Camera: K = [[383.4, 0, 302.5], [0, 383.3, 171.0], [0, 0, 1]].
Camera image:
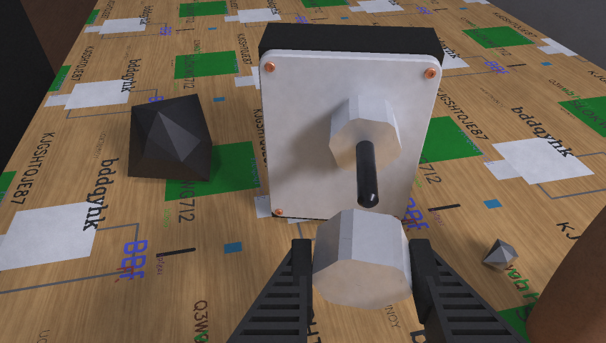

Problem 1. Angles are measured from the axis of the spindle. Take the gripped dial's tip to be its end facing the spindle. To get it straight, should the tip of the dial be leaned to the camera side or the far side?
Lean it 3.8° to the far side.
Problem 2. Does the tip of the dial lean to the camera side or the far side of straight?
It leans to the camera side, by 3.8°.
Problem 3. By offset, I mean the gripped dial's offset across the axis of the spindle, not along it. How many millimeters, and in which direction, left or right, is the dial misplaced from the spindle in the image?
2.9 mm, left
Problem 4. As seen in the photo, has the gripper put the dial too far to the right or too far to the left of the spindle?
It has put it too far to the left.
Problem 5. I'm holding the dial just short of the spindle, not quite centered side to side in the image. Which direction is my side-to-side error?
Leftward.
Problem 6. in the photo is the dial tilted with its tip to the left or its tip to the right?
right
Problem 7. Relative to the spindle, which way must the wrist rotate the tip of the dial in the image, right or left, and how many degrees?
Left, 2.8 degrees
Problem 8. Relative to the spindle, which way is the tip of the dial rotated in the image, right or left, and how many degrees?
Right, 2.8 degrees
